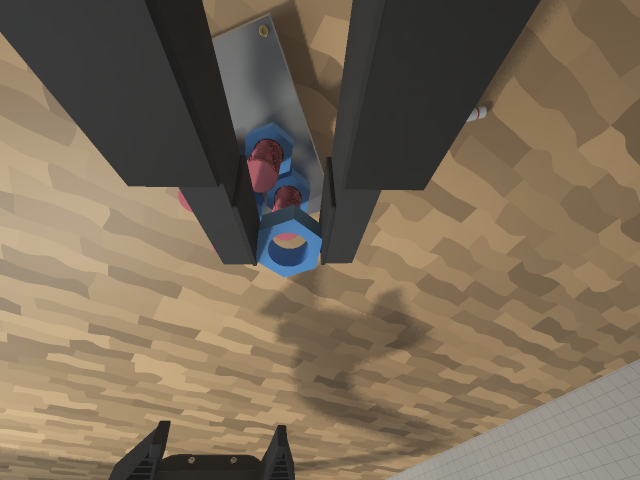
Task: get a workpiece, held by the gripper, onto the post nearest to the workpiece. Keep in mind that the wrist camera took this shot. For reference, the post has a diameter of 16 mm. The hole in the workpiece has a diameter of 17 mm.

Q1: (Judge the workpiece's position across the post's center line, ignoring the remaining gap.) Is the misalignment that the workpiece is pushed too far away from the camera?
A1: No
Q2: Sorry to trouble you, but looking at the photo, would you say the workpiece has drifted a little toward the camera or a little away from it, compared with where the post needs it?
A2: toward
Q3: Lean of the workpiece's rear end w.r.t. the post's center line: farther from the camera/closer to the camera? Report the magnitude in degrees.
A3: 1° closer
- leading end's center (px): (289, 233)
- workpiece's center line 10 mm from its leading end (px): (289, 245)
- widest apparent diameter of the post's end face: 29 px
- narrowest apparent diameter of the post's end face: 24 px
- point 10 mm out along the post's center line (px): (283, 239)
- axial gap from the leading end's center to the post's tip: 12.3 mm
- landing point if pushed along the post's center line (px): (290, 220)
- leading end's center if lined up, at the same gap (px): (282, 242)
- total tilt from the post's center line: 2°
